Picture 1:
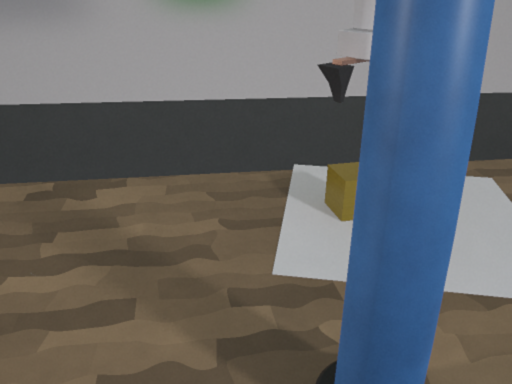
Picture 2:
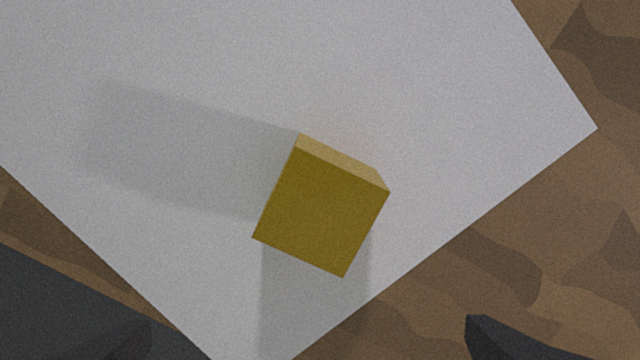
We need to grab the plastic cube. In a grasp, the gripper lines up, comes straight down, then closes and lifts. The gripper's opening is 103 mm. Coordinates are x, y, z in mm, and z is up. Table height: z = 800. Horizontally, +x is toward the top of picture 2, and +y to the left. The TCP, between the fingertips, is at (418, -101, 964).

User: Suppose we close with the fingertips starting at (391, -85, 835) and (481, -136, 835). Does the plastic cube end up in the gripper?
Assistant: Yes
